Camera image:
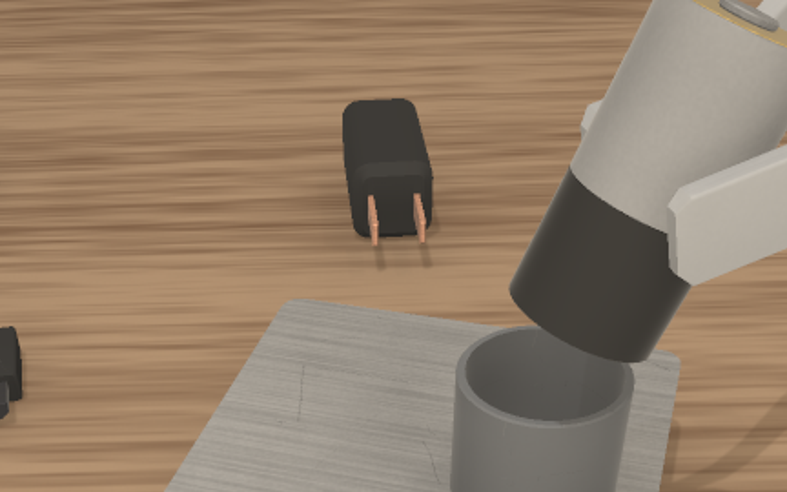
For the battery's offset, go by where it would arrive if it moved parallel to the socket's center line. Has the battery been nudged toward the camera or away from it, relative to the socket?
Toward it
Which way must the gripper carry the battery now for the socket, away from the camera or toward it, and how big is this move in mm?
Away from the camera, 4.4 mm.
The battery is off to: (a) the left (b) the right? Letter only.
b
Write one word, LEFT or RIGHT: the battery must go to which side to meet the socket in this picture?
LEFT
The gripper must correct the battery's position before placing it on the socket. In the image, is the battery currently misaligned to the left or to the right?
To the right
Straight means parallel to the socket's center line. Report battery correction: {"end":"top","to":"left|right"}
{"end":"top","to":"left"}
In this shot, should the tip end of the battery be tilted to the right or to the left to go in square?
It should be tilted to the right.
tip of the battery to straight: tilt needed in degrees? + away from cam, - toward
+12°
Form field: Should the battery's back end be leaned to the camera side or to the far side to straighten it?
The back end should be leaned 12° to the camera side.
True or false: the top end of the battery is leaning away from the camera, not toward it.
True
